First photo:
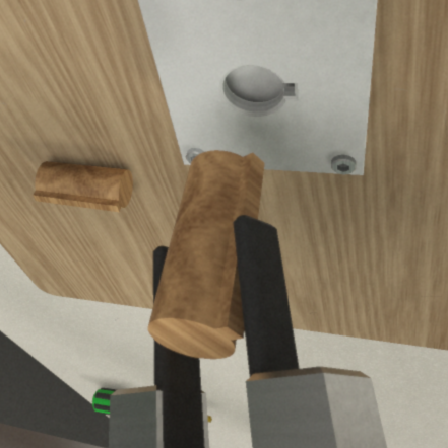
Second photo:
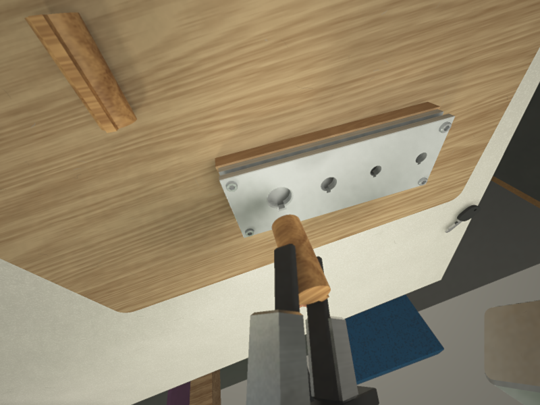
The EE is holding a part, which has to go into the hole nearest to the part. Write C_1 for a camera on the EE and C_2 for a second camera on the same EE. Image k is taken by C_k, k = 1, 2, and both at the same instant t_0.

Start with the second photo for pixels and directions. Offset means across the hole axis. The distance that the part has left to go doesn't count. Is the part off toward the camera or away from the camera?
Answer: toward the camera
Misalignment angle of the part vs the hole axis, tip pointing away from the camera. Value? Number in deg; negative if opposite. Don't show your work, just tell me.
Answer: -1.3
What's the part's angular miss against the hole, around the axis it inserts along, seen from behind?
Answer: 34.1 degrees counterclockwise
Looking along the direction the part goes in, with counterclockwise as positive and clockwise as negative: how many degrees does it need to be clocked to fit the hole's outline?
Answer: -34.1°
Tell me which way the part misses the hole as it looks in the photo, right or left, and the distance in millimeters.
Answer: Left, 2.6 millimeters
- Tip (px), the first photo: [223, 173]
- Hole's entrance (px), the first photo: [252, 91]
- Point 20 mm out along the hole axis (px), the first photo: [241, 145]
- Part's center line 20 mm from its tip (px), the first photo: [209, 246]
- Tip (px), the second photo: [286, 224]
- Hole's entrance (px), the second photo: [280, 198]
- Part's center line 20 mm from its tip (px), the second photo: [297, 255]
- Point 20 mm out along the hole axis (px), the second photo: [288, 219]
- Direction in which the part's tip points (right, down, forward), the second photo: [-0.24, -0.65, 0.72]
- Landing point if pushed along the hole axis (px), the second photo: [274, 195]
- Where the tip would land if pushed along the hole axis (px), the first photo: [239, 100]
